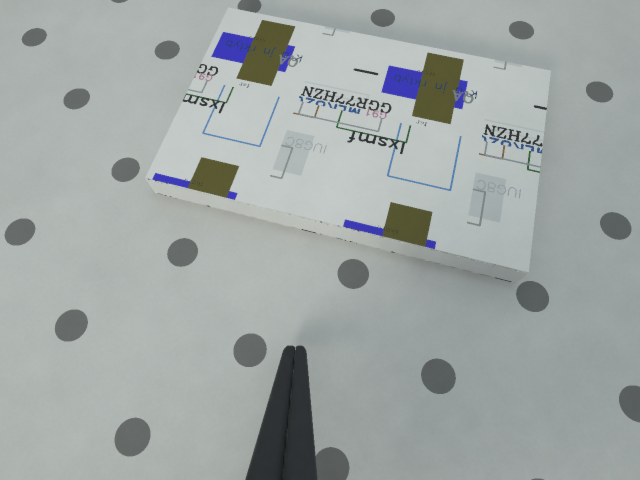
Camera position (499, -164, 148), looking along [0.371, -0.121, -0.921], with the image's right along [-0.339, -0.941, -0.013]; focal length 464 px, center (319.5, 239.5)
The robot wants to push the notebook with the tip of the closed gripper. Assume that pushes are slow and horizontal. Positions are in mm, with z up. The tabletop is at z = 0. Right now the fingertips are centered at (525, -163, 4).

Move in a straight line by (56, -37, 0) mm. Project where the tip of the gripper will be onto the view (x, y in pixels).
(342, 166)

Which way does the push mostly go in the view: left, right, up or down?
up

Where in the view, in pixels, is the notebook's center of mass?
(356, 130)

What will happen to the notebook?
It slides along with almost no turn.
